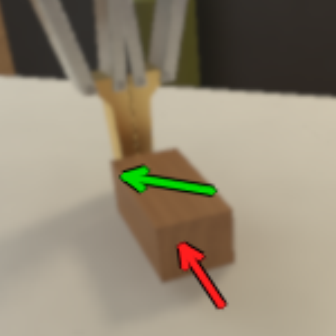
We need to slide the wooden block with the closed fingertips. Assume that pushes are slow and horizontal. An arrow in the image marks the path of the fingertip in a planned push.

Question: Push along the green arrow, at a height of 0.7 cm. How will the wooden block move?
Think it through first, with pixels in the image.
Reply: The push goes from [211, 190] to [125, 176].
In the image, it goes mostly left.
The center of mass is at [170, 209]. Projected to the push's height, it's at [171, 223].
The push's line passes above the center of mass.
Pushing left, above the center of mass, turns it counterclockwise.
Answer: It slides, and turns counterclockwise by about 25° (seen from above).
